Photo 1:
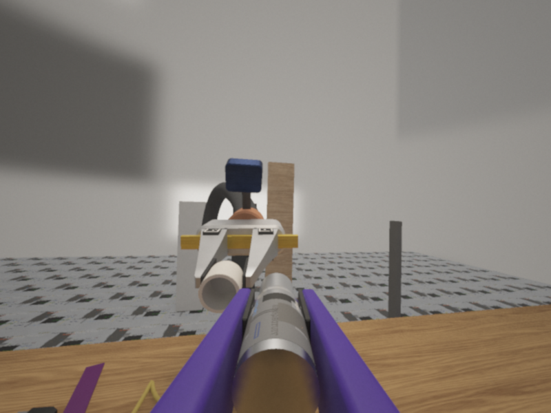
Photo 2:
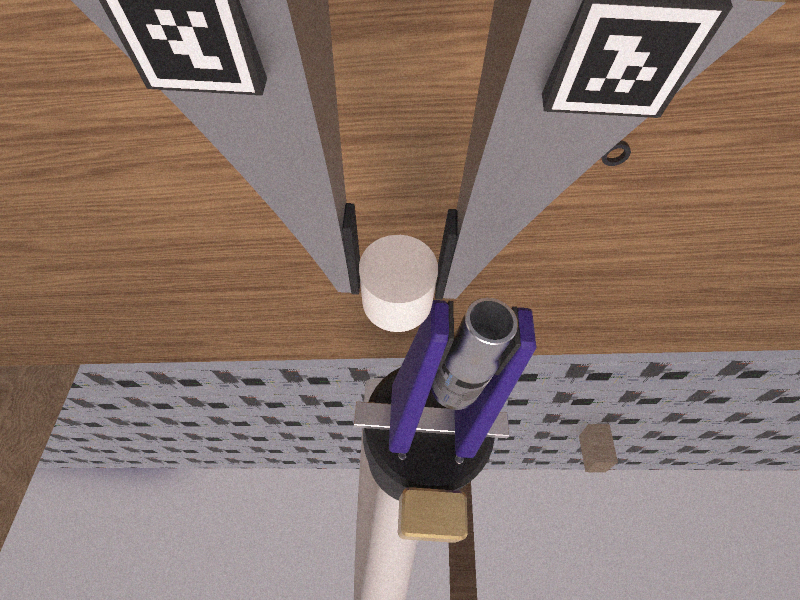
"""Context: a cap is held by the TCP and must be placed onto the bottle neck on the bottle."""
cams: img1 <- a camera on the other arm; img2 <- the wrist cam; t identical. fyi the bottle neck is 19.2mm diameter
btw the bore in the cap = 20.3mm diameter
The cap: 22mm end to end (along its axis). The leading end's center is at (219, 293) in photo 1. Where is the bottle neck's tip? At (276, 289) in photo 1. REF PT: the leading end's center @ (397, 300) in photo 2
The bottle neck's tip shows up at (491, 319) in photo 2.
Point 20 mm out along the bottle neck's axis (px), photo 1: (276, 277)
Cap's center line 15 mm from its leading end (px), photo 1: (224, 282)
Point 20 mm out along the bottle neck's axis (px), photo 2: (508, 290)
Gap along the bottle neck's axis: 1 mm
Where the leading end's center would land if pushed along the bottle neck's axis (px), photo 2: (396, 302)
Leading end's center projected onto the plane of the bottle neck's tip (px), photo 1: (218, 294)
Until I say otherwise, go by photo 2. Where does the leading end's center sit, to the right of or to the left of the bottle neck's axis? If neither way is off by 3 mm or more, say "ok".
Left
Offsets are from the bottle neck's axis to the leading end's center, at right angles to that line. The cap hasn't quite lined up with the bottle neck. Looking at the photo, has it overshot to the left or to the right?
It has overshot to the left.
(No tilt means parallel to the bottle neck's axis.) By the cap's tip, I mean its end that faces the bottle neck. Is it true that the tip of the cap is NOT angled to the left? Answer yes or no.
yes
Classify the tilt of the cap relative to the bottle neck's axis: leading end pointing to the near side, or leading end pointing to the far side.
Far side
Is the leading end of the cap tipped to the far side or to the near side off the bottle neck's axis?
Far side
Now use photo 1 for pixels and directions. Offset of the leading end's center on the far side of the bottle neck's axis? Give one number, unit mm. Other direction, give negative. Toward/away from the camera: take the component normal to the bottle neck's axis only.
14
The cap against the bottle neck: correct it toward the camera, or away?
toward the camera
